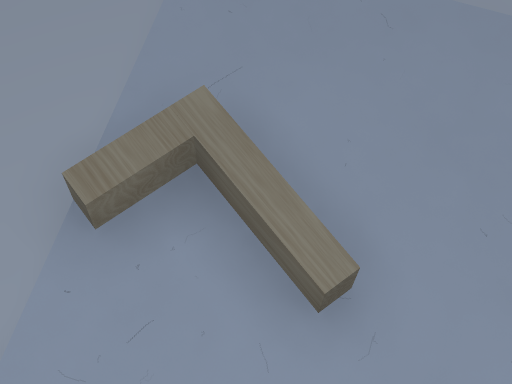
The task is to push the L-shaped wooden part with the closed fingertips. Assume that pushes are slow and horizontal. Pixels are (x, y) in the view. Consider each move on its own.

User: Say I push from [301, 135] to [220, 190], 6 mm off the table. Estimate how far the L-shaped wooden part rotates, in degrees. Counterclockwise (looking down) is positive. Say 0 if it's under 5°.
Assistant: 0

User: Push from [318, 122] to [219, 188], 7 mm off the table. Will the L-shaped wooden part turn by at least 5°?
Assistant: No

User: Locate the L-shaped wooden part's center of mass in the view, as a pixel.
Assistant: [216, 186]

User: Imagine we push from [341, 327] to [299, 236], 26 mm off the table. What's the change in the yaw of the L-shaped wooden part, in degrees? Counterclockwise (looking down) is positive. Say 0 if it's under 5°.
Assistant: 11

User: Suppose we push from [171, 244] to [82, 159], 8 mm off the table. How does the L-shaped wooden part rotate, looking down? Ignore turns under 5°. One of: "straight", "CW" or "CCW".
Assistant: CW

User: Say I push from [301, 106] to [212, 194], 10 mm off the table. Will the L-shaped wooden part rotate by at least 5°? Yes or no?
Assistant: No
